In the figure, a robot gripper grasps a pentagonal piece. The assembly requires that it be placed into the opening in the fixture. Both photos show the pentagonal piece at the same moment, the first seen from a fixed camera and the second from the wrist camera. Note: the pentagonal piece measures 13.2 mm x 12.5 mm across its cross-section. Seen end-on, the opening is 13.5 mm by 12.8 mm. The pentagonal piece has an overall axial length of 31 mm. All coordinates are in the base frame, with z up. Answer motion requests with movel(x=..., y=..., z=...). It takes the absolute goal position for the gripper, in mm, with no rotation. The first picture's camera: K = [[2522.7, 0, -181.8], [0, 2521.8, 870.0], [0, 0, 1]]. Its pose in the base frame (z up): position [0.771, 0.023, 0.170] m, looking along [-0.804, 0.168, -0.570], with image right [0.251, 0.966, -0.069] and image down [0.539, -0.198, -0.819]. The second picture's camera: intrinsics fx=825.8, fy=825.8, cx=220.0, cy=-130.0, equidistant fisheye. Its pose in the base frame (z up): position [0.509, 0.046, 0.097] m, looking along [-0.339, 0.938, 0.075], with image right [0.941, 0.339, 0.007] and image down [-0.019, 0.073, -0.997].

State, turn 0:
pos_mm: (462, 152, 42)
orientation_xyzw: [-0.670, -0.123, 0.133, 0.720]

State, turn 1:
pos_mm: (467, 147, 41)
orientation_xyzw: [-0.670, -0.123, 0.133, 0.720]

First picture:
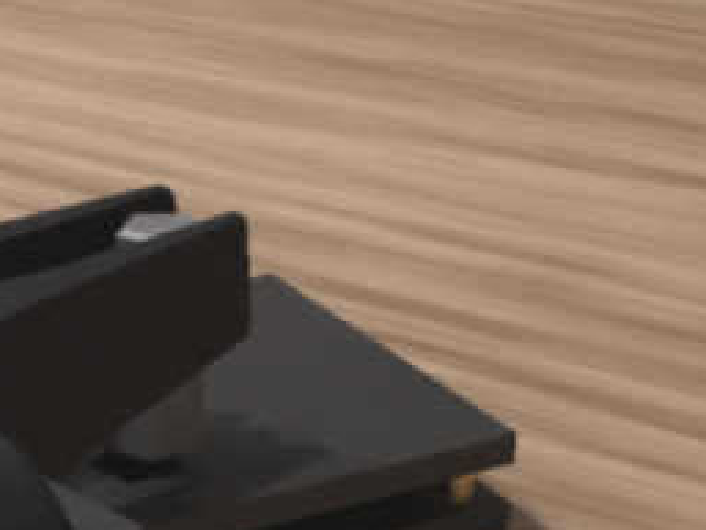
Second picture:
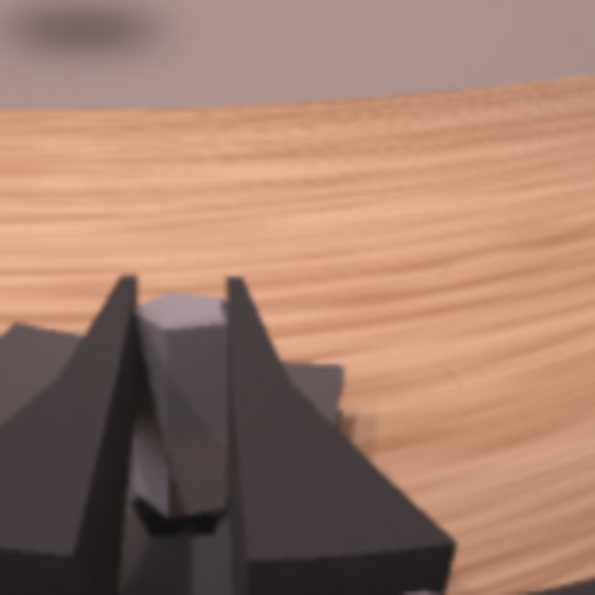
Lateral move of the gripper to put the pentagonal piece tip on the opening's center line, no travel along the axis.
movel(x=467, y=146, z=41)

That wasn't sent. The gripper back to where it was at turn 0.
movel(x=462, y=152, z=42)
